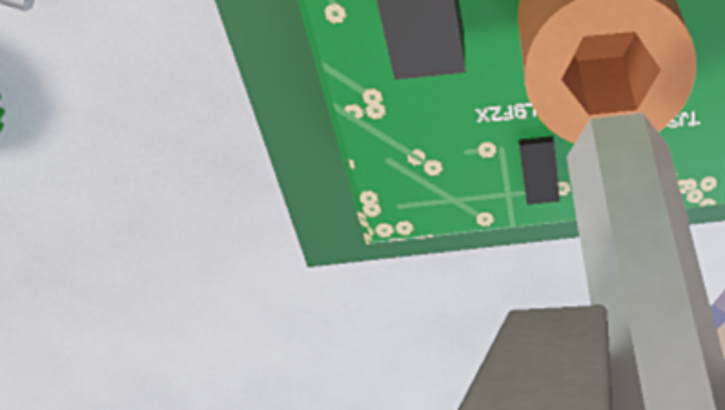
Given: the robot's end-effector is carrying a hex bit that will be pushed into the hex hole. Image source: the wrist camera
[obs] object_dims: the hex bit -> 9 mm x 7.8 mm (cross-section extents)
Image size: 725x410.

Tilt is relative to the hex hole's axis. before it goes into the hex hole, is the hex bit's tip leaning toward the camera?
yes
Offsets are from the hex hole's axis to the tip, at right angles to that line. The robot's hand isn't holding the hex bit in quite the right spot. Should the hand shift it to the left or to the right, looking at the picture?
It should shift it to the right.
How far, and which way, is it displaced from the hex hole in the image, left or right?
1 mm left
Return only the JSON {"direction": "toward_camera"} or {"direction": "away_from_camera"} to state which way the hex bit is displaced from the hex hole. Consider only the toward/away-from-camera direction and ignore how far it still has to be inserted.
{"direction": "away_from_camera"}
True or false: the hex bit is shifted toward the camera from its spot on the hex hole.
False
